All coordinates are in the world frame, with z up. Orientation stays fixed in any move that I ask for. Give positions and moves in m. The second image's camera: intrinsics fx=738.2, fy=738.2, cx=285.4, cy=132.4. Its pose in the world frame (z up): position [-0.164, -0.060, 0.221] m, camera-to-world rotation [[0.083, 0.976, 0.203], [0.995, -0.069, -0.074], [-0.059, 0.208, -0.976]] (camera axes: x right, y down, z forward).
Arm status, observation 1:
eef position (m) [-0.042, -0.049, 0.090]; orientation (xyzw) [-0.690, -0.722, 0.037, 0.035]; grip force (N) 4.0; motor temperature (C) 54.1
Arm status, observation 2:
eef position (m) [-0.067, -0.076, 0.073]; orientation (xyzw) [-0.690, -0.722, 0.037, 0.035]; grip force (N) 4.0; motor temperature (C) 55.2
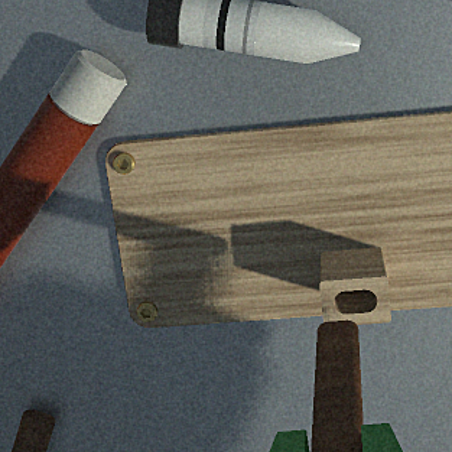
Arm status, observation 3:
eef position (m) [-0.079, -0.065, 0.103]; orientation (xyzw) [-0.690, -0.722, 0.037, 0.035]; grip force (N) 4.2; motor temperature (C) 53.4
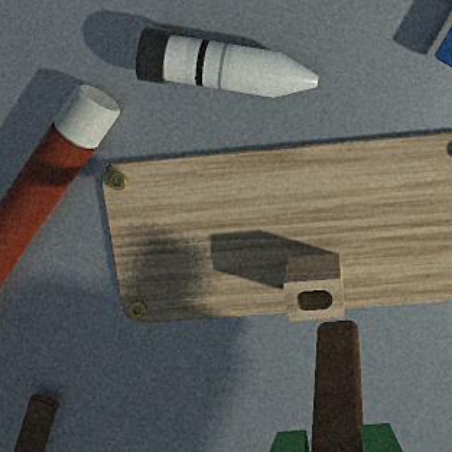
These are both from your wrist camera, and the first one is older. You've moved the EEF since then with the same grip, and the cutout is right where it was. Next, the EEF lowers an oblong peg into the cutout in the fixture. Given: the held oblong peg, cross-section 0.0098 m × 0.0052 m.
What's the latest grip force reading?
4.2 N
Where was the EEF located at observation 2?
[-0.067, -0.076, 0.073]
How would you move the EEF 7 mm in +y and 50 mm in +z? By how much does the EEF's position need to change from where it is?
[0.000, 0.007, 0.050]
